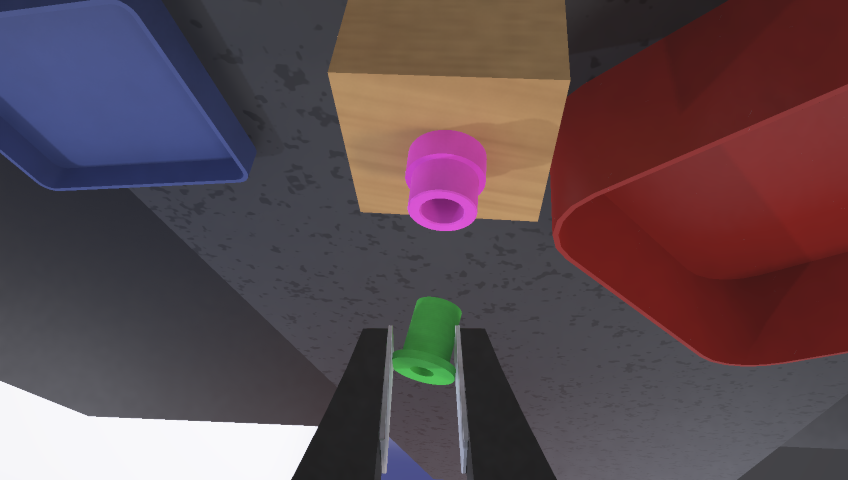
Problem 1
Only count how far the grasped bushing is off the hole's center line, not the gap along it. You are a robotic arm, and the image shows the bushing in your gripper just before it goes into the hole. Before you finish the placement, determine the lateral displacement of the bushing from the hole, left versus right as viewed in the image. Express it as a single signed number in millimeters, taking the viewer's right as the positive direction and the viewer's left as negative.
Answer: +1.5 mm
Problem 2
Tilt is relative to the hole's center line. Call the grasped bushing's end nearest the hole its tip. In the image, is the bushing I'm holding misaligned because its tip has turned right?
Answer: Yes
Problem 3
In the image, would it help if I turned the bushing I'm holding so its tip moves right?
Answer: No
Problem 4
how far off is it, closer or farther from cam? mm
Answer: closer, 1.3 mm
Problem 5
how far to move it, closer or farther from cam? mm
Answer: farther, 1.3 mm
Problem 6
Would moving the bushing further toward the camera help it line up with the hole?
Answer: No
